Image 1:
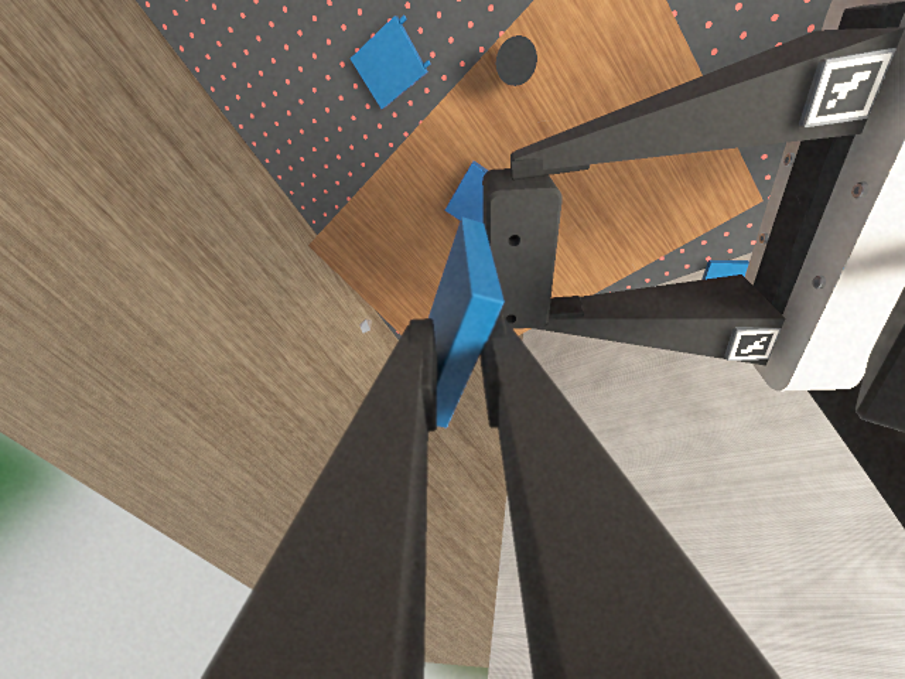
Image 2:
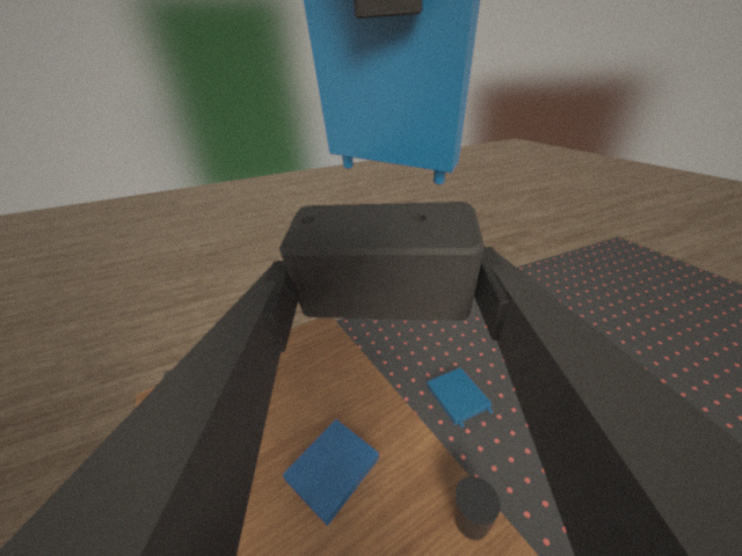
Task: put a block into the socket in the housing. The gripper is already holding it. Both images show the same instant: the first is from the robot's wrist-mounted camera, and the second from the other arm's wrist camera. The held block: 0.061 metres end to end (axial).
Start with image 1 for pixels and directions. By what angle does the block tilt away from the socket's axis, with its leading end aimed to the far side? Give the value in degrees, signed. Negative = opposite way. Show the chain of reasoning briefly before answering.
If it were straight, the block would be seen about 27° from end-on
It's seen about 26° from end-on
Its rear end leans 27 - 26 = 1° to the near side, so its leading end points to the far side
=> +1
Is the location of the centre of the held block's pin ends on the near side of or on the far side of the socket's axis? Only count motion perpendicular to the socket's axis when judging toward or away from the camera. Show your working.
Image 1: leading end at (452,270), socket at (512,282)
Image 2: leading end at (391,174), socket at (361,218)
Let g be the gap along the axis, d the offset away from image 1's camera, and s the offset to the right in image 1
s ≈ -24.1 mm
In image 1 it looks -10.6 mm out along the axis: 0.5 g + 0.86 d + 0.13 s = -10.6
In image 2 it looks 15.1 mm out along the axis: 0.84 g + 0.05 d - 0.54 s = 15.1
Solving: g = 3.1 mm, d = -10.5 mm
=> near side
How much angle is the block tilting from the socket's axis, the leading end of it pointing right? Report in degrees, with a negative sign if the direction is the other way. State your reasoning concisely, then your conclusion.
Leading end at (452,270)
50 mm back along its center line: (456,345)
If it were straight, that would be at (449,347)
The difference has a component of 6.8 px right
At about 3.34 px/mm, that's 6.8 / 3.34 = 2.0 mm
Its rear end leans asin(2.0 / 50) = 2° that way, so its leading end points left
=> -2
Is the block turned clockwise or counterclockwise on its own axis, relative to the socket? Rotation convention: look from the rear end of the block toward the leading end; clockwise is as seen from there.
clockwise
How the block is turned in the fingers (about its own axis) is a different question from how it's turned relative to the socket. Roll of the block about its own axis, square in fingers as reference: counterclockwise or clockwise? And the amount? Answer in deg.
clockwise, 21°
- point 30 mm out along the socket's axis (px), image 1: (521,323)
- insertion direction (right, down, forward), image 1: [0.01, -0.61, 0.79]
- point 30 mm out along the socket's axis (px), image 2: (350,123)
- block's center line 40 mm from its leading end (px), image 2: (387,45)
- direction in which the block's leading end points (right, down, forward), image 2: [0.07, 0.69, 0.72]
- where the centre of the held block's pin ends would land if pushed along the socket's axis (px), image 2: (391,182)
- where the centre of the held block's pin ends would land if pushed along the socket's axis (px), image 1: (452,266)
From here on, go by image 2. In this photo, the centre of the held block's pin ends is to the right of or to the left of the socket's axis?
right
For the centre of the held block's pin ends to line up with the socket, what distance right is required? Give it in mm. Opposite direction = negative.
-11.6
